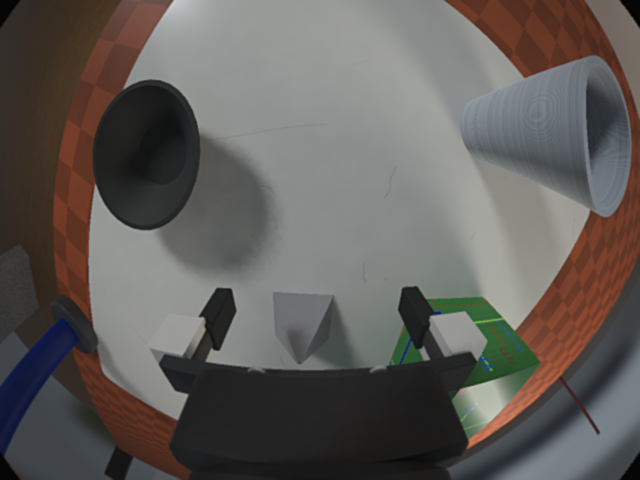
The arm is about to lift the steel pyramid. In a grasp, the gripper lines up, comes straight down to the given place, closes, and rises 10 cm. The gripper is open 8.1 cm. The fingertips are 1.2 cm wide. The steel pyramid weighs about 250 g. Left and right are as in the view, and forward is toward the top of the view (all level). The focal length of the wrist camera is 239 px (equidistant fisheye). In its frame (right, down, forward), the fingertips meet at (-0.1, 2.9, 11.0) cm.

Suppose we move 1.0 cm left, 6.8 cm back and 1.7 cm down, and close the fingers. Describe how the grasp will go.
The fingers miss it, and close on air.
